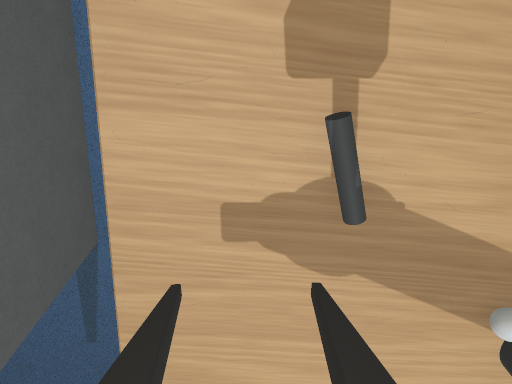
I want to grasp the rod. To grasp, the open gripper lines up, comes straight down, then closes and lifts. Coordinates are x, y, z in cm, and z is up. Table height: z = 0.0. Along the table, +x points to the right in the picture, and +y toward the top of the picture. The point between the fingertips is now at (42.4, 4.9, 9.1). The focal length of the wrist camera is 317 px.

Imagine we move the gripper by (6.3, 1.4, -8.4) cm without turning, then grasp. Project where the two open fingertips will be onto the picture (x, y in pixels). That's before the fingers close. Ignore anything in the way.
(290, 190) and (377, 190)

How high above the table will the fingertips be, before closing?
0.8 cm

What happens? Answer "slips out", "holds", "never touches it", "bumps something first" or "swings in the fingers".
holds
